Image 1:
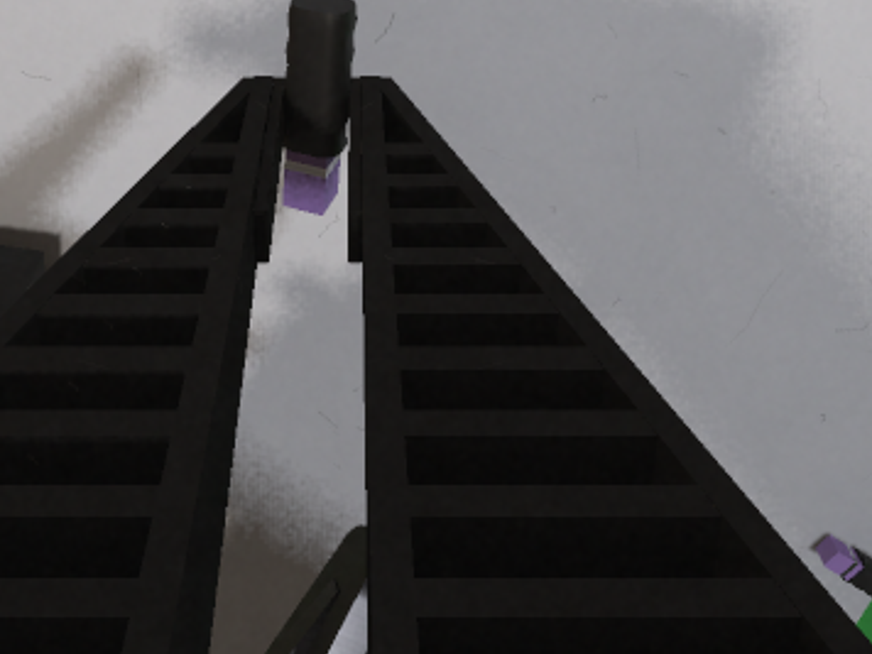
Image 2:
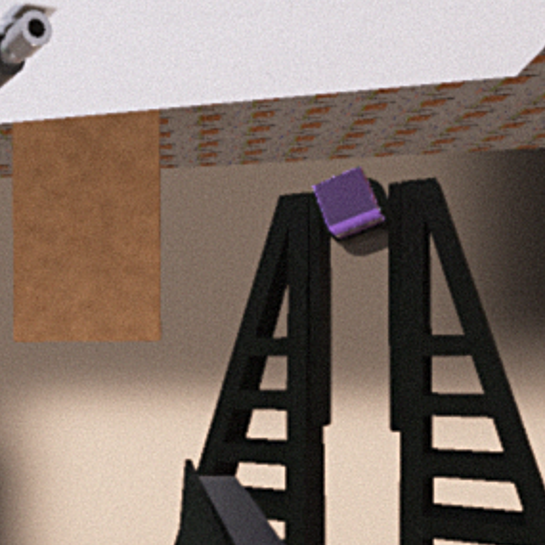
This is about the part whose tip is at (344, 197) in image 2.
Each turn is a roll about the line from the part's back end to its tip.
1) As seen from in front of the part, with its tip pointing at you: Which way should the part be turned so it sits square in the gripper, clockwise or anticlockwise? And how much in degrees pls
19° clockwise
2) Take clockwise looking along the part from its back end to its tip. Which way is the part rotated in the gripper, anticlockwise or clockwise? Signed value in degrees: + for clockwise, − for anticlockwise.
19
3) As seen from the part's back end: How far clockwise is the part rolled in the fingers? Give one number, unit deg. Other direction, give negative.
19
